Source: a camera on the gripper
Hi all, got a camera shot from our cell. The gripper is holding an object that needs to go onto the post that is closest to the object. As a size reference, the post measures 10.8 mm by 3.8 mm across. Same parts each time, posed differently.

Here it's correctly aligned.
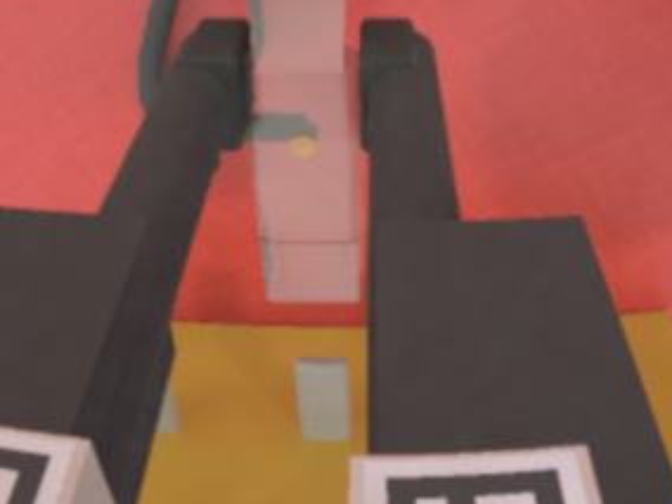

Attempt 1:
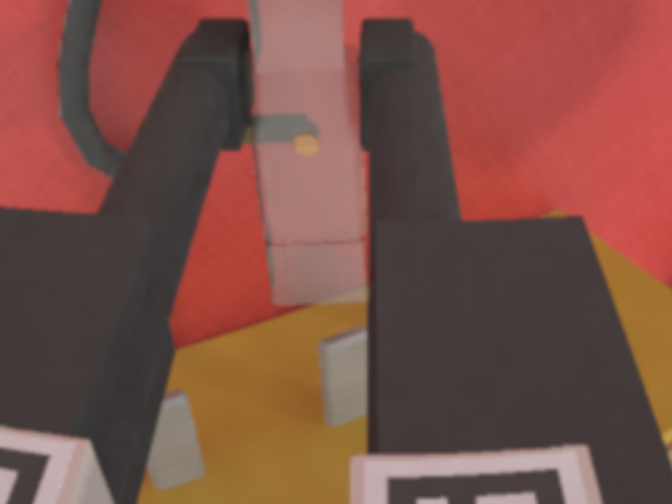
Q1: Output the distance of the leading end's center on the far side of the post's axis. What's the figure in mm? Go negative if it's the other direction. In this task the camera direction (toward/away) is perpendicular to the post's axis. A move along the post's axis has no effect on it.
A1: 2
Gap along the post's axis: 11 mm

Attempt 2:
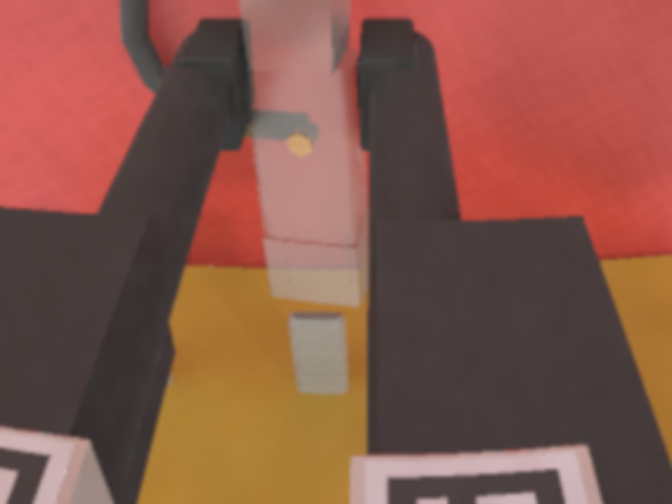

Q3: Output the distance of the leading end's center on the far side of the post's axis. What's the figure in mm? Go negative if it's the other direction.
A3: 1
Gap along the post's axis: 8 mm

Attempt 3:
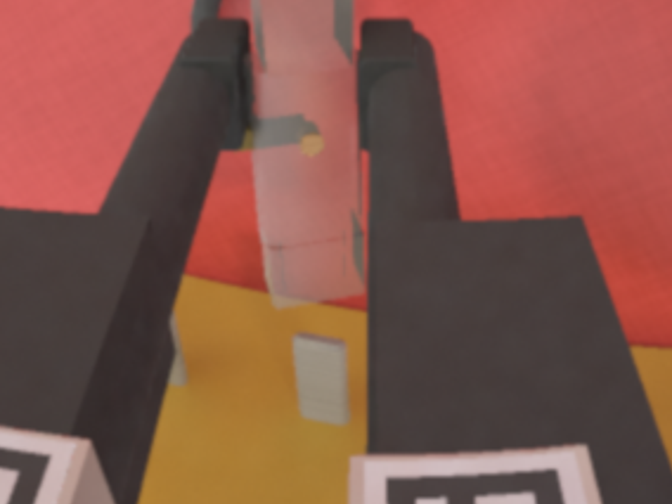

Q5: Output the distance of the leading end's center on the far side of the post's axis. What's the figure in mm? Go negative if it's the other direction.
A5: 0
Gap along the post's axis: 14 mm

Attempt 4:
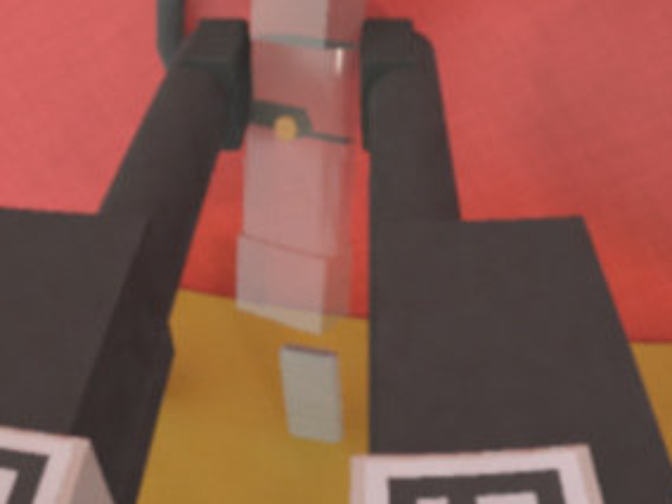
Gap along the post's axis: 10 mm

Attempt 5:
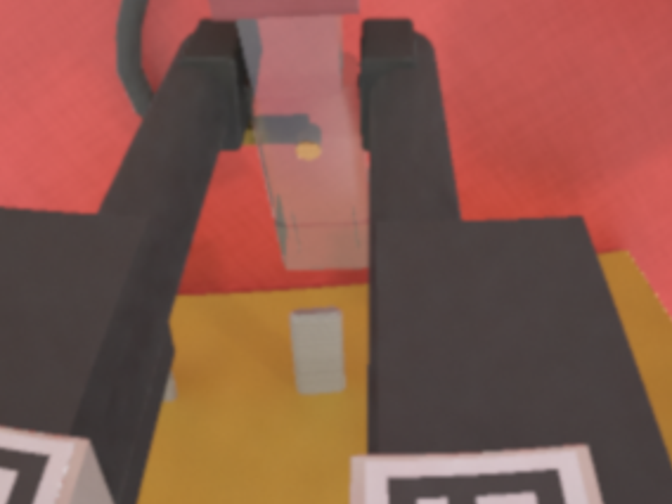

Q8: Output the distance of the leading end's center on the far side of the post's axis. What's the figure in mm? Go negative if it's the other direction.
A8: 1
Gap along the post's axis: 15 mm

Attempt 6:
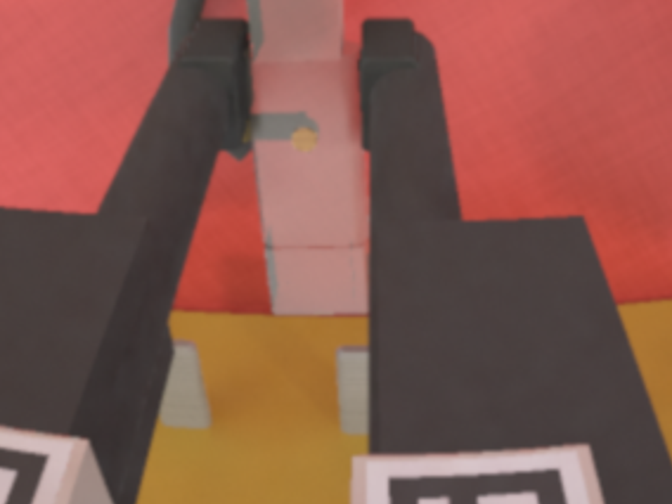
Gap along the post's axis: 13 mm
